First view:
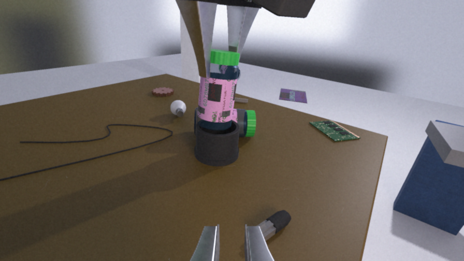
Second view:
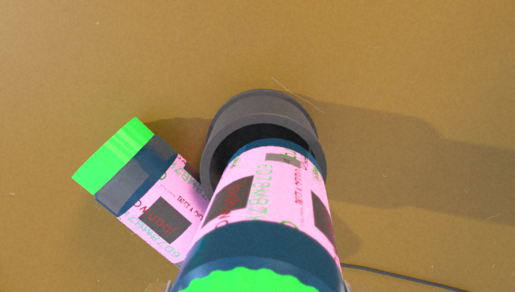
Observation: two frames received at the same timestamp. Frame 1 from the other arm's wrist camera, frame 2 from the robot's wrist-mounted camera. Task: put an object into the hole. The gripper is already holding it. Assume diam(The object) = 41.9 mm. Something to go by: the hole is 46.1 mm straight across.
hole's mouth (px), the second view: x=263, y=175
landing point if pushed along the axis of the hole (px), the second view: x=272, y=181
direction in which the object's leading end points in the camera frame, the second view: [0.10, -0.35, 0.93]
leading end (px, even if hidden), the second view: x=273, y=183
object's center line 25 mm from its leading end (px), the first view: x=216, y=105
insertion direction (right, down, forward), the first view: [-0.07, 0.89, 0.45]
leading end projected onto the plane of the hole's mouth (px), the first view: x=213, y=126
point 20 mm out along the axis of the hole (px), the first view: x=218, y=110

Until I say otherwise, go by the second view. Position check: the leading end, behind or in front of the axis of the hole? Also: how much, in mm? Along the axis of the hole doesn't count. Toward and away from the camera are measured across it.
3.2 mm behind

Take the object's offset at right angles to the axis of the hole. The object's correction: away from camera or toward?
Toward the camera.
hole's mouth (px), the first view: x=217, y=125
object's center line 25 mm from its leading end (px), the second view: x=269, y=215
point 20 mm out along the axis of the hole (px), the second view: x=264, y=198

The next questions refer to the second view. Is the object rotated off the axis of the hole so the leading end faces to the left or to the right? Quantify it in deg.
6° right

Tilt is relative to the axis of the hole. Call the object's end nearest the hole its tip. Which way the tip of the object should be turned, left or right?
It should be turned to the left.
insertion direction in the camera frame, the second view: [0.00, -0.35, 0.94]
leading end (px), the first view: x=214, y=124
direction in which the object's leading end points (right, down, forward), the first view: [-0.13, 0.92, 0.38]

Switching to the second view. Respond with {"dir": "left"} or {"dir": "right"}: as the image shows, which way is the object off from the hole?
{"dir": "right"}

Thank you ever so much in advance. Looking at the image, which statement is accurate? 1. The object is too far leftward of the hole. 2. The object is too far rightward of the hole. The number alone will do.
2
